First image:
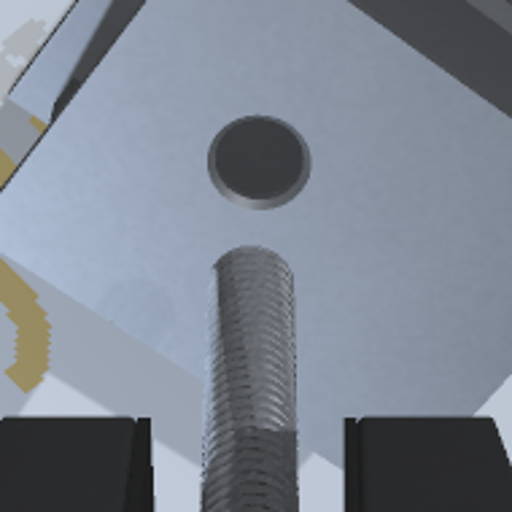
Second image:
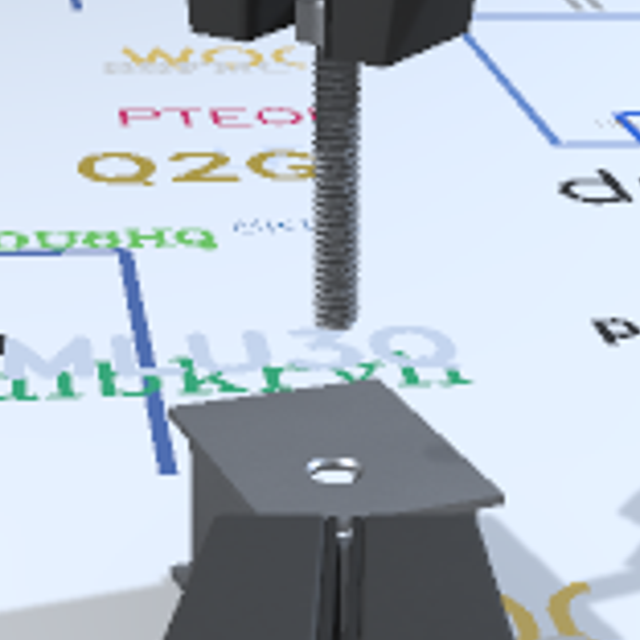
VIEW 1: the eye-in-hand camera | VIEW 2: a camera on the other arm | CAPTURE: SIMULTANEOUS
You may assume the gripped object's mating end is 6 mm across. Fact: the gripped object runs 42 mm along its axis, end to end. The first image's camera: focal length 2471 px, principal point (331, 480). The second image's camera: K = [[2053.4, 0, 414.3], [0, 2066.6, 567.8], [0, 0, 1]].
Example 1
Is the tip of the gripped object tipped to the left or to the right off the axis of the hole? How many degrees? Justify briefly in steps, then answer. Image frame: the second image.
Tip at (335, 323)
30 mm back along its center line: (336, 90)
If it were straight, that would be at (342, 91)
The difference has a component of 5.2 px to the left
At about 8.21 px/mm, that's 5.2 / 8.21 = 0.6 mm
Its back end leans asin(0.6 / 30) = 1° that way, so its tip points to the right
So: 1° right
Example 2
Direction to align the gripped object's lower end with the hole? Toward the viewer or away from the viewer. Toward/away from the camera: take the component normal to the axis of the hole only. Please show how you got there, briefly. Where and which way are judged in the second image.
The second image: tip at (335, 323), hole at (335, 470)
The first image: tip at (250, 282), hole at (259, 163)
Let g be the gap along the axis, d the offset away from the second image's camera, and s the offset to the right in the second image
s ≈ -0.6 mm
In the second image it looks 18.8 mm out along the axis: 0.9 g + 0.43 d = 18.8
In the first image it looks 8.1 mm out along the axis: 0.43 g + 0.75 d + 0.49 s = 8.1
Solving: g = 21.4 mm, d = -1.1 mm
So: Away
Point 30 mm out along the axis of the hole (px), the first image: (248, 361)
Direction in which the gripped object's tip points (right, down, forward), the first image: [-0.02, -0.54, 0.84]
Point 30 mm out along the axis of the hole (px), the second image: (342, 256)
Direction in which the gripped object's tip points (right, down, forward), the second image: [-0.02, 0.89, 0.46]
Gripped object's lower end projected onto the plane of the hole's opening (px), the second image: (331, 473)
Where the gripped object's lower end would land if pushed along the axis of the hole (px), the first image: (258, 148)
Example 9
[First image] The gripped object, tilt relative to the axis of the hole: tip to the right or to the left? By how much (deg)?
1° left
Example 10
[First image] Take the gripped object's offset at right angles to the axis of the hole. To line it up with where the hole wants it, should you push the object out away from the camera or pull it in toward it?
Push out
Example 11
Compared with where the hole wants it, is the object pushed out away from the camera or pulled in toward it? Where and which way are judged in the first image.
Pulled in
